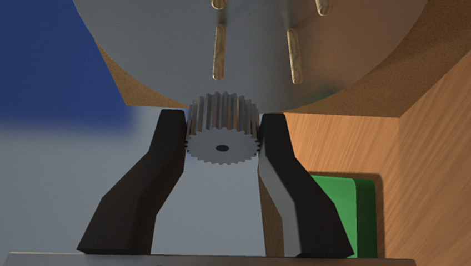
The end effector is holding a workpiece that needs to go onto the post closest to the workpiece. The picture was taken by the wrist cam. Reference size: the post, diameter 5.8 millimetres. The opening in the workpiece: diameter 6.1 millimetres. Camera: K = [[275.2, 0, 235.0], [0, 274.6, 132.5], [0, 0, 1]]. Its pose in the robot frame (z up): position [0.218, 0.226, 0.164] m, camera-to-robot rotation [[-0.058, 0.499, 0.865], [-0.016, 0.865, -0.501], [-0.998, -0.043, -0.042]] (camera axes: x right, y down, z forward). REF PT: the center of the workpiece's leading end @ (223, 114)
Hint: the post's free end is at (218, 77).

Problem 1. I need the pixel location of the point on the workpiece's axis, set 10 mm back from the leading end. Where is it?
(223, 132)
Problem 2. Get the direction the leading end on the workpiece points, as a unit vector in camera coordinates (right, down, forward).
[0.01, -0.84, 0.54]
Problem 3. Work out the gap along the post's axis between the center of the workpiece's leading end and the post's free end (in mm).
24.7
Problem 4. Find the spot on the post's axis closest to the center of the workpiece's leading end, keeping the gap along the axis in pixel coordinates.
(215, 116)
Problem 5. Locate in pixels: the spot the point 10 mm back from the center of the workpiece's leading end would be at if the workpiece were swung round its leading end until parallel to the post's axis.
(222, 132)
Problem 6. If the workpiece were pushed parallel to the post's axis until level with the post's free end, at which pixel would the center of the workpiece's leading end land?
(225, 75)
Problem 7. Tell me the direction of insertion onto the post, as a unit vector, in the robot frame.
[0.00, -1.00, 0.00]
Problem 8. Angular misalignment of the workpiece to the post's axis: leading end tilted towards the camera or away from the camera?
away
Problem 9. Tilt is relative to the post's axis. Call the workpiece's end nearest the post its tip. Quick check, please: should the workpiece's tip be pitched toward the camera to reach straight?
Yes
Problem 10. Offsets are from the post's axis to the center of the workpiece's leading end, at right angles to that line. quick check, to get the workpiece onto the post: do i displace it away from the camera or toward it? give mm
away from the camera, 1.4 mm
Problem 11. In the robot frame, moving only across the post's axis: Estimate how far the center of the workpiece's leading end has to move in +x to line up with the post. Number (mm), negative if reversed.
1.3
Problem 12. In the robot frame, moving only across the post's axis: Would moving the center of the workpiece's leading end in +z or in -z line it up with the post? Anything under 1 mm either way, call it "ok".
+z
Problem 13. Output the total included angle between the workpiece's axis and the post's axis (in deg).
2
